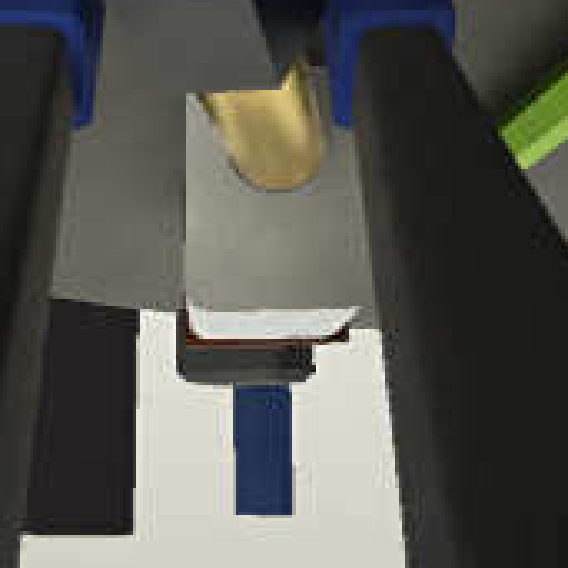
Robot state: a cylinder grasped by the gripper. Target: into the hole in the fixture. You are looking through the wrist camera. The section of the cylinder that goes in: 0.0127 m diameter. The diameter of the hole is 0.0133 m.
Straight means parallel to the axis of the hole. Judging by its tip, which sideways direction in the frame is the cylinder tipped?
Right
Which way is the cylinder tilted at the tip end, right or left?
Right
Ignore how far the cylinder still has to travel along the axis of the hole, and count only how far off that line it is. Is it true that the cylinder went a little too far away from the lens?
No
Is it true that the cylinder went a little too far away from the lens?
No
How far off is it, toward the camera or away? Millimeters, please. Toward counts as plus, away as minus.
+1.0 mm
